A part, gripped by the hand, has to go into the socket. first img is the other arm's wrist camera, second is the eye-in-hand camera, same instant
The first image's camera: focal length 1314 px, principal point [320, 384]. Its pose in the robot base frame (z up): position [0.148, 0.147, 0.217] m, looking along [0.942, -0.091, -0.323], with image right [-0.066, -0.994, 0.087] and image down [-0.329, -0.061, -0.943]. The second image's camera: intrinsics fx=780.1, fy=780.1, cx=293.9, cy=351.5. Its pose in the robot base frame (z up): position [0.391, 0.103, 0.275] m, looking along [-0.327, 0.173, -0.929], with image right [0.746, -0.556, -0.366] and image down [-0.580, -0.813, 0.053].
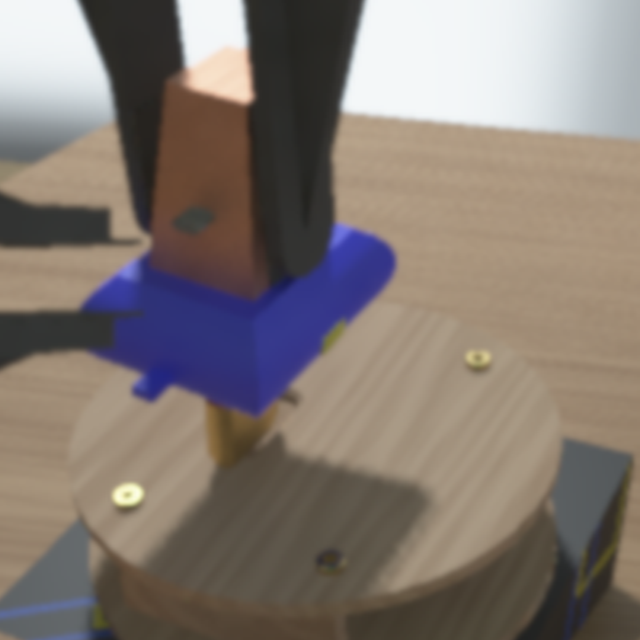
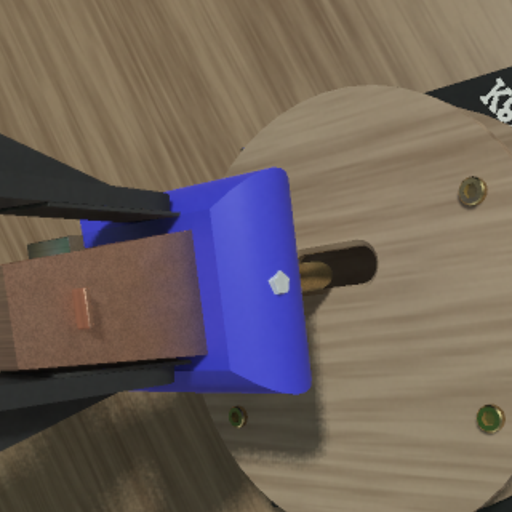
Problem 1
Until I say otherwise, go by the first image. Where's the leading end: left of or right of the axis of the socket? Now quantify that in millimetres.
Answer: Left, 3 mm
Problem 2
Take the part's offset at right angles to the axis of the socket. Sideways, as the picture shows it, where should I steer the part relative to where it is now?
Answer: Further right
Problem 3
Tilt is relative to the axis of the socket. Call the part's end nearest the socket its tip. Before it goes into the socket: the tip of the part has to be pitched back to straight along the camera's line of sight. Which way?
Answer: Toward the lens
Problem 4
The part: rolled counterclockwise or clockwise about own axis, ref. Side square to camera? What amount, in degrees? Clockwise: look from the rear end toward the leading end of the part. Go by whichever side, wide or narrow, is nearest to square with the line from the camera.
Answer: Clockwise, 33 degrees
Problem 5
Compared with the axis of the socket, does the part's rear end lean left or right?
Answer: Right
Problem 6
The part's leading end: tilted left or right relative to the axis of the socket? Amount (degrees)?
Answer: Left, 5 degrees
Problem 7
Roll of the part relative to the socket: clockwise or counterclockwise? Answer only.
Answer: Clockwise
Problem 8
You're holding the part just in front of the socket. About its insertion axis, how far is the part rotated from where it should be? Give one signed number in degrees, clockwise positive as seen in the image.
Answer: +2°
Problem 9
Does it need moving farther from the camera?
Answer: Yes.
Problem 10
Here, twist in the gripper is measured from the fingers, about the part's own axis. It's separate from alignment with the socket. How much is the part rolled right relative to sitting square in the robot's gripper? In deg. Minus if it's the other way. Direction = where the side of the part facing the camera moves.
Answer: 4
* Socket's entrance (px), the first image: [259, 421]
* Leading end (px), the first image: [243, 442]
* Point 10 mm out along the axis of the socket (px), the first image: [254, 373]
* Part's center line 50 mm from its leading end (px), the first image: [237, 174]
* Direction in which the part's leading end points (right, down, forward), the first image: [-0.02, 0.80, 0.60]
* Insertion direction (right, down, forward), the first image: [0.07, 0.81, 0.58]
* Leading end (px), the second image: [301, 276]
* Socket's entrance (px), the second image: [329, 268]
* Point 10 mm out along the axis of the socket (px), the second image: [294, 268]
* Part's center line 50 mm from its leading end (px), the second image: [82, 306]
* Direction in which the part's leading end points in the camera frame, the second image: [0.62, -0.16, 0.77]
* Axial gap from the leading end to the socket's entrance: 0 mm
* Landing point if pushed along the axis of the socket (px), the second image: [302, 276]
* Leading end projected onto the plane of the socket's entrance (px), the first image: [244, 444]
